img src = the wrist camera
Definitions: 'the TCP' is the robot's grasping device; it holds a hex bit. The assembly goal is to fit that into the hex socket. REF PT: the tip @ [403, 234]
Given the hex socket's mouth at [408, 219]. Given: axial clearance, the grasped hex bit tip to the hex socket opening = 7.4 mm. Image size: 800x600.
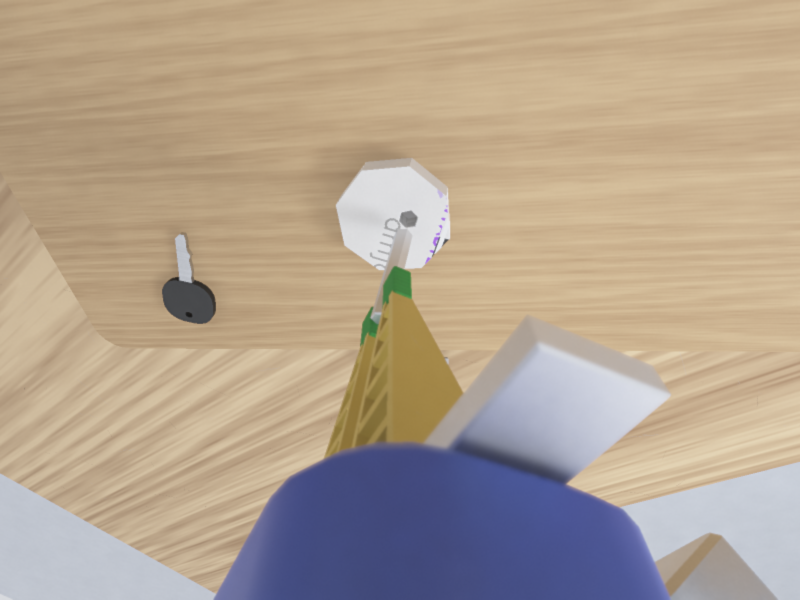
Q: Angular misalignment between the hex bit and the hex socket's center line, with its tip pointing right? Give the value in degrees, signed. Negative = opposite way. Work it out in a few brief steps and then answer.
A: Tip at [403, 234]
10 mm back along its center line: [399, 250]
If it were straight, that would be at [401, 246]
The difference has a component of 0.7 px left
At about 2.52 px/mm, that's 0.7 / 2.52 = 0.3 mm
Its rear end leans asin(0.3 / 10) = 2° that way, so its tip points right
So: 2

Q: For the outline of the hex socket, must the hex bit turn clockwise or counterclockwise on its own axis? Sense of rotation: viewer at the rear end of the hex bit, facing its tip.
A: counterclockwise

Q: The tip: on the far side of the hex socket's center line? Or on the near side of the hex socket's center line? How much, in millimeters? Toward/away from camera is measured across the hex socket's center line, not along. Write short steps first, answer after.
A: Tip at [403, 234], hex socket at [408, 219]
Gap along the axis ≈ 7.4 mm
Pushed straight in, it lands at [405, 226]
Its miss has a component of 7.3 px to the far side
Scale that way ≈ 2.14 px/mm
Offset = 7.3 / 2.14 = 3.4 mm
So: 3.4 mm to the far side

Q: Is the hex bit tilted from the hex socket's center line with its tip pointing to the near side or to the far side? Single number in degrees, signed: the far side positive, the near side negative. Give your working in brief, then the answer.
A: Tip at [403, 234]
10 mm back along its center line: [399, 250]
If it were straight, that would be at [401, 246]
The difference has a component of 5.3 px to the far side
At about 2.2 px/mm, that's 5.3 / 2.2 = 2.4 mm
Its rear end leans asin(2.4 / 10) = 14° that way, so its tip points to the near side
So: -14

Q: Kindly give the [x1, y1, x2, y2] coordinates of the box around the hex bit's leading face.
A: [396, 228, 411, 239]

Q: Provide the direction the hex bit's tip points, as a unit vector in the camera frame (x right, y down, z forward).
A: [0.18, -0.74, 0.64]

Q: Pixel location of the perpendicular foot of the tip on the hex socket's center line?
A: [406, 227]

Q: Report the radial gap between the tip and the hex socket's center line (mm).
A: 3.5
